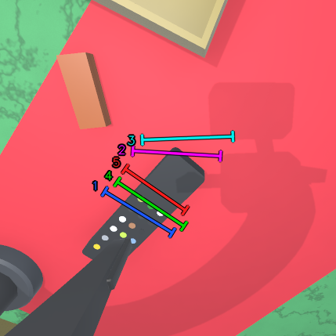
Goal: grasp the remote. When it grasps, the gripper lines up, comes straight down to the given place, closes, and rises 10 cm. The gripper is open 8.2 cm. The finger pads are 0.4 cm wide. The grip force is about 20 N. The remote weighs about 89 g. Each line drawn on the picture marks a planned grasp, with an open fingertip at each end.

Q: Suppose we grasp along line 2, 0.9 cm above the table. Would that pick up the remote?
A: No.
